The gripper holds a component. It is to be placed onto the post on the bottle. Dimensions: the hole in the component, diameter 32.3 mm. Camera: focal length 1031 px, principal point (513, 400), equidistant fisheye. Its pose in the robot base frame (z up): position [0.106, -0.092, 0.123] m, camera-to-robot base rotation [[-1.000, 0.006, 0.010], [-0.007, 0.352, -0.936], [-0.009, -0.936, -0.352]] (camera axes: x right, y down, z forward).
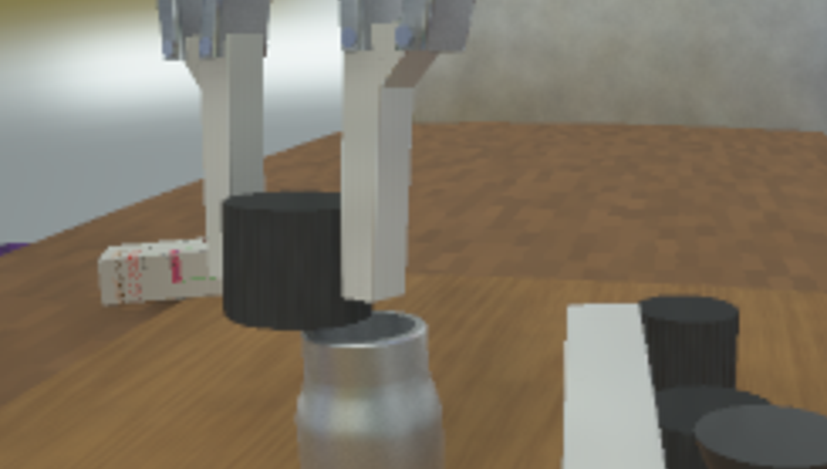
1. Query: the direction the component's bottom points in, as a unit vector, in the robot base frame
[0.05, 0.04, -1.00]
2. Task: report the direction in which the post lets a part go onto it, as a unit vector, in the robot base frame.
[0.00, 0.00, -1.00]
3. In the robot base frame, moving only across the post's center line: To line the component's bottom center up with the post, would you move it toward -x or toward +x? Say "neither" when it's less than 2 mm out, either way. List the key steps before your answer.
Move to the right ≈ 15.8 mm, along [-0.98, -0.19, 0.00]
Move away from the viewer ≈ -4.5 mm, along [0.19, -0.98, 0.00]
x: 15.8 × -0.98 + -4.5 × 0.19 = -16.3 mm
Answer: -x
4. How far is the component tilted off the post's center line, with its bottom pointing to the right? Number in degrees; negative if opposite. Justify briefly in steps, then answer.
Bottom at (298, 312)
20 mm back along its center line: (297, 231)
If it were straight, that would be at (292, 232)
The difference has a component of 5.1 px to the right
At about 4.13 px/mm, that's 5.1 / 4.13 = 1.2 mm
Its top leans asin(1.2 / 20) = 3° that way, so its bottom points to the left
Answer: -3
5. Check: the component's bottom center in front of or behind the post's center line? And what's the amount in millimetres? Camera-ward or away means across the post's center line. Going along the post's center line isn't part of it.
Can't tell exactly from this view: probably between 1.0 mm behind and 14.0 mm behind. A closer look or another angle would help.
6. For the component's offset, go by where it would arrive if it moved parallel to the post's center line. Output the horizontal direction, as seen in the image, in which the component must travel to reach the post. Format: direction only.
right
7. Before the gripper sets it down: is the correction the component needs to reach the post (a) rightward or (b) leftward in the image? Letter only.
a
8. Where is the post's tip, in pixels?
(363, 326)
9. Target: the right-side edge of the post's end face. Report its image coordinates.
(423, 322)
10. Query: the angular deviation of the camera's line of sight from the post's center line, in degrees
74 degrees
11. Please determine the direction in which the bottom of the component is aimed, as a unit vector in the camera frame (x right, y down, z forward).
[-0.05, 0.95, 0.31]
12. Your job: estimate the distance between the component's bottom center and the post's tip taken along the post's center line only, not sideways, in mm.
3.5 mm
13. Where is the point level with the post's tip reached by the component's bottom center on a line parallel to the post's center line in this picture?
(299, 325)
